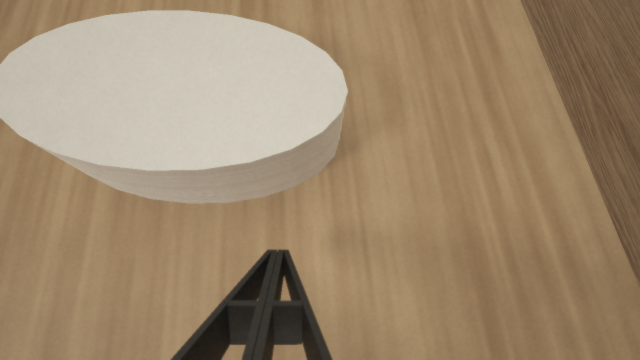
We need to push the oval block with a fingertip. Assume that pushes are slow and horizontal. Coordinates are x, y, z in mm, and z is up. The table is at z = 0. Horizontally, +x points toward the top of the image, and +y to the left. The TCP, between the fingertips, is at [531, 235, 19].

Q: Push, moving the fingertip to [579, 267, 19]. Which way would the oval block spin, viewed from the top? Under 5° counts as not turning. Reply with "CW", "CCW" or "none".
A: none

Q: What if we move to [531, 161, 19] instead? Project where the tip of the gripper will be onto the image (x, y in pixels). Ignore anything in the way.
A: [517, 262]

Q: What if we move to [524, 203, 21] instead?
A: [387, 287]
